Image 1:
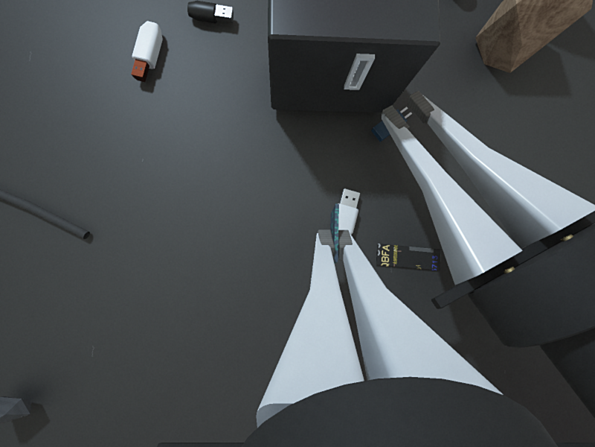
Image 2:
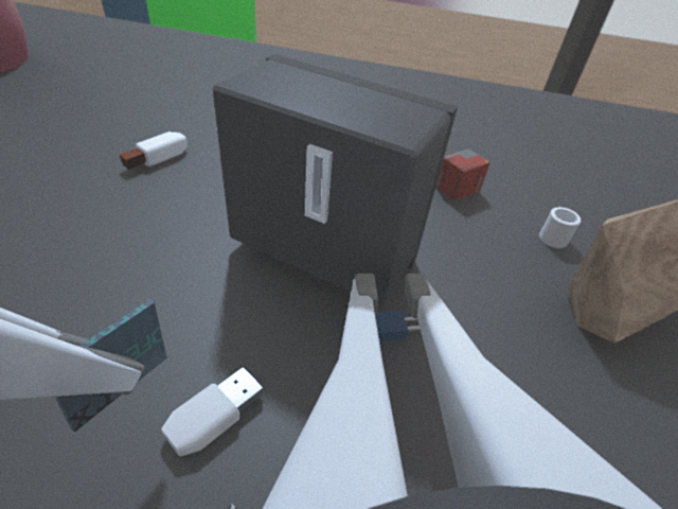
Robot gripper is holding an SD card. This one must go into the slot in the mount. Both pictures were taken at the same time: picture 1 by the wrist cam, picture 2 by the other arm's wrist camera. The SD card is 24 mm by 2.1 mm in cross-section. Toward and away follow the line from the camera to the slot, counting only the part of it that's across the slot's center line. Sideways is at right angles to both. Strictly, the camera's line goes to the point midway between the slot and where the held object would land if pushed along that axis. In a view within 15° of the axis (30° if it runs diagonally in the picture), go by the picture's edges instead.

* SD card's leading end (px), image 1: [334, 208]
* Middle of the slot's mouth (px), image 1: [358, 75]
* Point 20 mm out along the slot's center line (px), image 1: [358, 109]
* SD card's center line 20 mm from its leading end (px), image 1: [333, 242]
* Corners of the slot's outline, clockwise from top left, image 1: [360, 61], [368, 61], [355, 87], [349, 87]
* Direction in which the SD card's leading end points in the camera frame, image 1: [0.05, -0.98, 0.19]
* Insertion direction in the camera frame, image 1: [0.00, -1.00, 0.09]
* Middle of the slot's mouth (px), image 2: [316, 187]
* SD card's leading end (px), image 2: [159, 329]
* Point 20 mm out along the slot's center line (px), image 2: [287, 213]
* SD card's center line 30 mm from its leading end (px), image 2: [66, 398]
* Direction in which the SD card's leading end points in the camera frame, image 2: [0.52, -0.48, 0.71]
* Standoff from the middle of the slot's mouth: 74 mm
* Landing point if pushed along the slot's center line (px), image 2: [291, 209]
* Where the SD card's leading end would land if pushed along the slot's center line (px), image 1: [333, 88]

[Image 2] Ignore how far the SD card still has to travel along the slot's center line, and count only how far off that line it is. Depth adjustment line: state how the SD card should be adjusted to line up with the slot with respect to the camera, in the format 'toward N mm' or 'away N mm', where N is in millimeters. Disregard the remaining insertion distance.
toward 19 mm

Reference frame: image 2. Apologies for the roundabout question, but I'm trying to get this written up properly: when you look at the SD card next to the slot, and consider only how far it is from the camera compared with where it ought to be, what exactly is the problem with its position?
It's too far from the camera

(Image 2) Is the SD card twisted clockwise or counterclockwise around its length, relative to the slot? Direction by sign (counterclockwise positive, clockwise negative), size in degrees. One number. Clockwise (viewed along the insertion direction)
4

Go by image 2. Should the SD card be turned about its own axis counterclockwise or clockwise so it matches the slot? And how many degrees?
Clockwise, 4°

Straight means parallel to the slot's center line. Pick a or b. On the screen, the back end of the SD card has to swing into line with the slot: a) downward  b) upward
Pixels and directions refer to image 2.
a

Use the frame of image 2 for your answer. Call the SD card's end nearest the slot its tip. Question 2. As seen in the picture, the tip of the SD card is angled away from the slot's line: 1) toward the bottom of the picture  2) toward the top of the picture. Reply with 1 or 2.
1

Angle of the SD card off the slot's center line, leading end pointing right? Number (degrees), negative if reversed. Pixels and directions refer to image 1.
2
